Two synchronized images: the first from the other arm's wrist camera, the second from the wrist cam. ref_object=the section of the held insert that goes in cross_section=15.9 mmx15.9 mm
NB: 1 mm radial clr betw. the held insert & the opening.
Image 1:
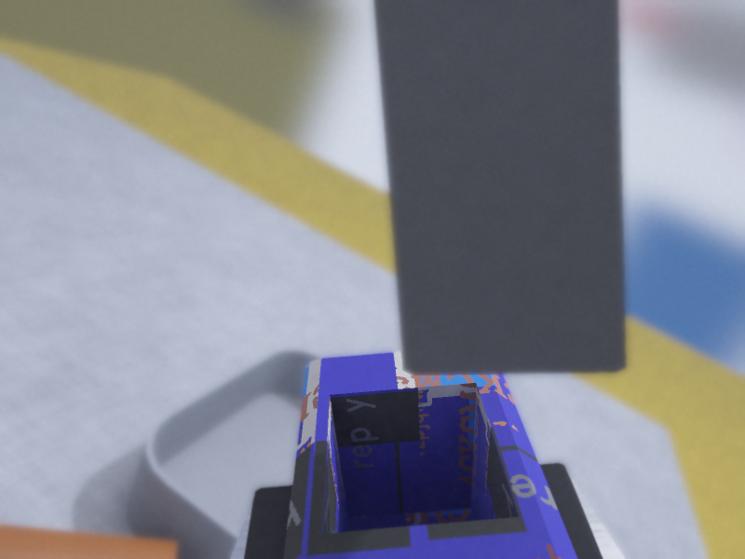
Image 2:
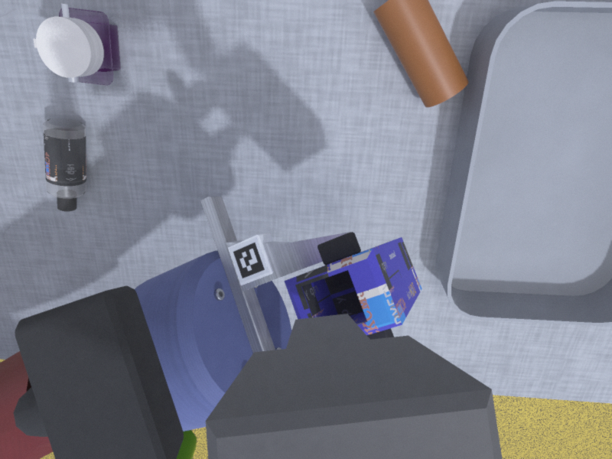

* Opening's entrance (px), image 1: x=410, y=446
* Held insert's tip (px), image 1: x=506, y=346
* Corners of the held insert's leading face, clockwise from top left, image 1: x=433, y=328, x=581, y=324, x=616, y=373, x=412, y=375
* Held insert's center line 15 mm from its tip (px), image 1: x=497, y=175
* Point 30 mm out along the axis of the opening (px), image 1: x=397, y=173
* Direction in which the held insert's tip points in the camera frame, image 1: [0.09, 0.99, 0.13]
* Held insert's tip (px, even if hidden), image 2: x=324, y=343
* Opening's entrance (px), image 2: x=333, y=303
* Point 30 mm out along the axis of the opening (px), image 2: x=299, y=327
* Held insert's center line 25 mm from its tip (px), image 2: x=327, y=360
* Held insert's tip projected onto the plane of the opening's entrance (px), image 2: x=337, y=330
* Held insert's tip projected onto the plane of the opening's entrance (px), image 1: x=498, y=454

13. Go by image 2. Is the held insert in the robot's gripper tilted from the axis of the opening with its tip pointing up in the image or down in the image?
Down

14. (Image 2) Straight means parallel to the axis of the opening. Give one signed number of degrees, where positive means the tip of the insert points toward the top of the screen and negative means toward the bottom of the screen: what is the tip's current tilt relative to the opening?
-8

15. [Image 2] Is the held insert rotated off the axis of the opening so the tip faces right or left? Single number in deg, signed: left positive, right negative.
+20

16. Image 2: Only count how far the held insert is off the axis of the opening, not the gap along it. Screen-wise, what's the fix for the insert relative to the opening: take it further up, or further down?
Take it further up on the screen.

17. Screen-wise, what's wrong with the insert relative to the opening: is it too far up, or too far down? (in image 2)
It's too far down on the screen.

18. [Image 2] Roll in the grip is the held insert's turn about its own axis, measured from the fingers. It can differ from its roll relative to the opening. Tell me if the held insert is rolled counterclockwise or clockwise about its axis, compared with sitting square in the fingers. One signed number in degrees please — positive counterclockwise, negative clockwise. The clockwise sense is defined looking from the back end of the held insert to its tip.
+2

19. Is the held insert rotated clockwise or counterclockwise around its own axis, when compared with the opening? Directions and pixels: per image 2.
Clockwise

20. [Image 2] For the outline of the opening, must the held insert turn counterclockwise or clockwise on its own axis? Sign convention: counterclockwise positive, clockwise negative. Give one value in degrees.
+14

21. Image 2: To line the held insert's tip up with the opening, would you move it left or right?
Left

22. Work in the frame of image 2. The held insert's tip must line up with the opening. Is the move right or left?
Left
